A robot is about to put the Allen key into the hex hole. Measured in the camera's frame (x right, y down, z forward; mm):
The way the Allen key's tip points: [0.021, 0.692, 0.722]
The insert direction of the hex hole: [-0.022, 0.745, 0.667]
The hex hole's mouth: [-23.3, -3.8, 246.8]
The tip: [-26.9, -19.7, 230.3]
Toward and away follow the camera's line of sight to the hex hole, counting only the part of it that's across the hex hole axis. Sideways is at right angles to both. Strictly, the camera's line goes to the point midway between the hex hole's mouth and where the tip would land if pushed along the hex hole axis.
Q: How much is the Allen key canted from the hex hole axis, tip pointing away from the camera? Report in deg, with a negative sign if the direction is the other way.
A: 4.1
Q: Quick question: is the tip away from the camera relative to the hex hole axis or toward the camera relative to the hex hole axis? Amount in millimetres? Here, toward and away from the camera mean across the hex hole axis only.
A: Toward, 1 mm
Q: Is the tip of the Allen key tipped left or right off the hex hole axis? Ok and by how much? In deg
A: Right, 3.0°
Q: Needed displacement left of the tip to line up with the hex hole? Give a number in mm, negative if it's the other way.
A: -4
